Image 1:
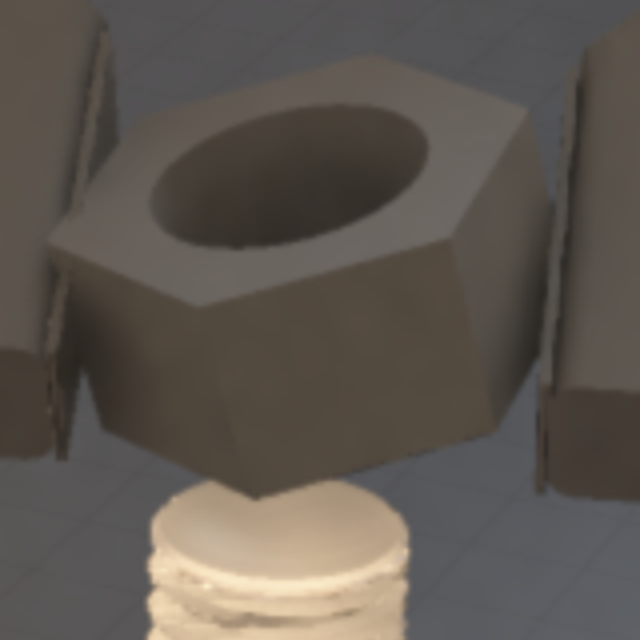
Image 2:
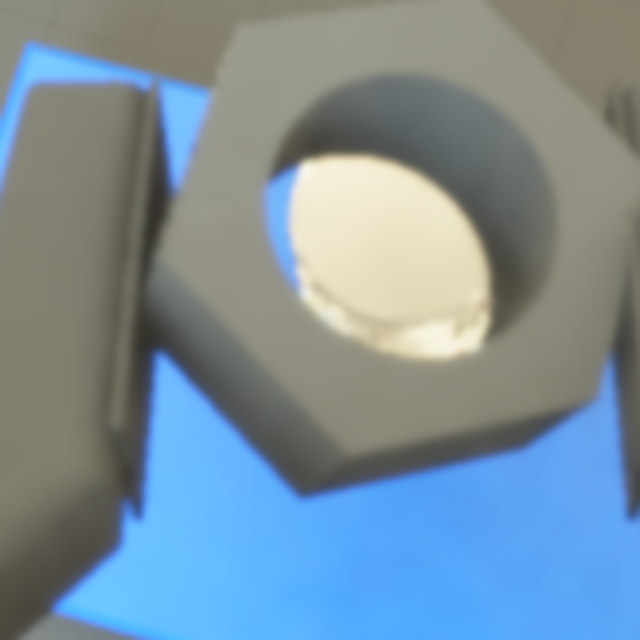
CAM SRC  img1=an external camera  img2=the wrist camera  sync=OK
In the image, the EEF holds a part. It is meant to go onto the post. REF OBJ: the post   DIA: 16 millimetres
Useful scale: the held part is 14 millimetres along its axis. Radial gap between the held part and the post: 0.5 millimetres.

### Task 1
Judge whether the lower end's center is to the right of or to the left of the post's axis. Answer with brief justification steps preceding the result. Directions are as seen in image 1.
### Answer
Lower end at [339, 367], post at [280, 525]
Gap along the axis ≈ 7.9 mm
Pushed straight on, it lands at [335, 484]
Its miss has a component of 53.3 px right
Scale that way ≈ 16.53 px/mm
Offset = 53.3 / 16.53 = 3.2 mm
=> right
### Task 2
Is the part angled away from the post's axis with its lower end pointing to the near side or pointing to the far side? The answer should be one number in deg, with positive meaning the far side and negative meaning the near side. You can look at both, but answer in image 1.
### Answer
6
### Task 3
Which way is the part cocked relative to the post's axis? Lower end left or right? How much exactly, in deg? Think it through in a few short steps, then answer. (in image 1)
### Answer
Lower end at [339, 367]
10 mm back along its center line: [302, 227]
If it were straight, that would be at [345, 216]
The difference has a component of 42.3 px left
At about 16.83 px/mm, that's 42.3 / 16.83 = 2.5 mm
Its rear end leans asin(2.5 / 10) = 14° that way, so its lower end points right
=> right, 14 deg
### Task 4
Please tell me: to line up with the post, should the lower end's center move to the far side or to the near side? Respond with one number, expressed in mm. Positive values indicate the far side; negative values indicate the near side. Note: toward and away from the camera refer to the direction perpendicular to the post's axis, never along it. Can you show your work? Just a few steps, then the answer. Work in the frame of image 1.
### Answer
Image 1: lower end at [339, 367], post at [280, 525]
Image 2: lower end at [360, 282], post at [402, 216]
Let g be the gap along the axis, d the offset away from image 1's camera, and s the offset to the right in image 1
s ≈ 3.2 mm
In image 1 it looks 9.7 mm out along the axis: 0.89 g + 0.45 d = 9.7
In image 2 it looks -4.3 mm out along the axis: 0.23 g - 0.97 d - 0.12 s = -4.3
Solving: g = 7.9 mm, d = 5.9 mm
=> -5.9
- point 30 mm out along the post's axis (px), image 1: [295, 61]
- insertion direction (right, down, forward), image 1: [-0.06, 0.90, 0.43]
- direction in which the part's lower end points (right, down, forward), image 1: [0.18, 0.83, 0.53]
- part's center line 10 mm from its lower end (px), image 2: [400, 231]
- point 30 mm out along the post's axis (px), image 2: [408, 86]
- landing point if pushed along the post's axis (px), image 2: [361, 304]
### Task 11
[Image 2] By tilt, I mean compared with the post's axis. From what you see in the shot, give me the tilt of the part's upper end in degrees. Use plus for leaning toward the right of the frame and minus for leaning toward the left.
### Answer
14°
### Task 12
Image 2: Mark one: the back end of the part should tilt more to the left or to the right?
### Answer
left
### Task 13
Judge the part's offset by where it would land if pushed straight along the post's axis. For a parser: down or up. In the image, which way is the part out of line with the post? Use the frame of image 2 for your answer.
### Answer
down
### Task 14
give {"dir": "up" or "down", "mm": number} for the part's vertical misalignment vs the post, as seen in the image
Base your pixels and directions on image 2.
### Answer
{"dir": "down", "mm": 6.2}
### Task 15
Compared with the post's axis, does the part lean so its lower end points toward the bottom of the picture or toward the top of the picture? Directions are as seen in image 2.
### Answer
down
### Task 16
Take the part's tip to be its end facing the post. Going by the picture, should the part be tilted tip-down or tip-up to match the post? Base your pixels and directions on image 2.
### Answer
tip-up
